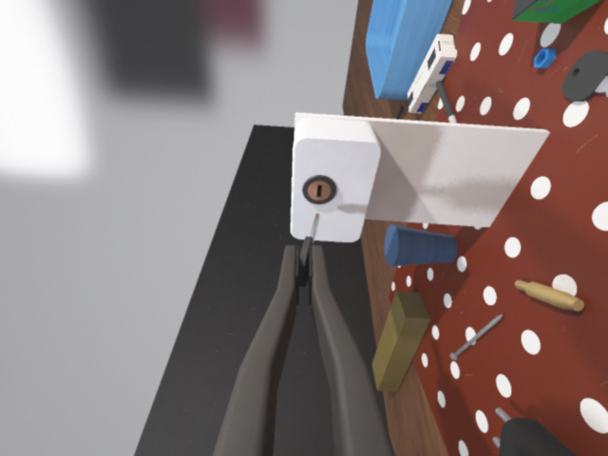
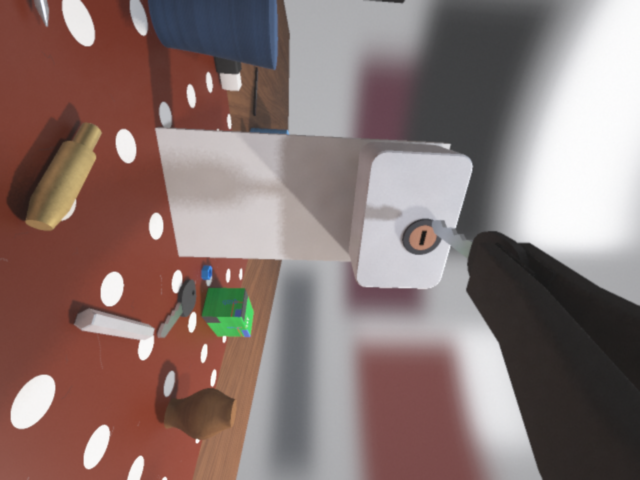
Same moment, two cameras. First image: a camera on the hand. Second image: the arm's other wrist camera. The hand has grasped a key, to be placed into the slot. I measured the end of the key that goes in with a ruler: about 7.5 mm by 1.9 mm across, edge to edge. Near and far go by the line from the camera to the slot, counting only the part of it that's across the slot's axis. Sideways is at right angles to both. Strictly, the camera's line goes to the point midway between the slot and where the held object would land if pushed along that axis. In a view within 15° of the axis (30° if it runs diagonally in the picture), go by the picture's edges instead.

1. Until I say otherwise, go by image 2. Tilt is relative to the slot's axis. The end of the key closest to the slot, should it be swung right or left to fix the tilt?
It should be swung right.
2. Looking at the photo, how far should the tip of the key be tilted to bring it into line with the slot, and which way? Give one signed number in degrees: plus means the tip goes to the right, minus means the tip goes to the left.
6°
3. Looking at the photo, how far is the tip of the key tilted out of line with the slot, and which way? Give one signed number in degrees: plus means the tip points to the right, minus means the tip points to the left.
-6°
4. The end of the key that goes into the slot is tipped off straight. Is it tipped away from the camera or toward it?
toward
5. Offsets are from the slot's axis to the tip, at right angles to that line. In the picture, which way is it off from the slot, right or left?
right
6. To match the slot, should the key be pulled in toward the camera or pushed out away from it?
Pushed out
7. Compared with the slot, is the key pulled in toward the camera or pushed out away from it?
Pulled in
